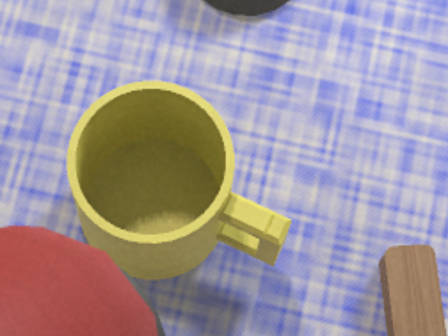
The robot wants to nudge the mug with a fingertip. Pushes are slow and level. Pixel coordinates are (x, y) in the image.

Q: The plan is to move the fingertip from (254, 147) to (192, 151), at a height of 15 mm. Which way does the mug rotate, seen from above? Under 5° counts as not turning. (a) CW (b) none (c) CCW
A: c
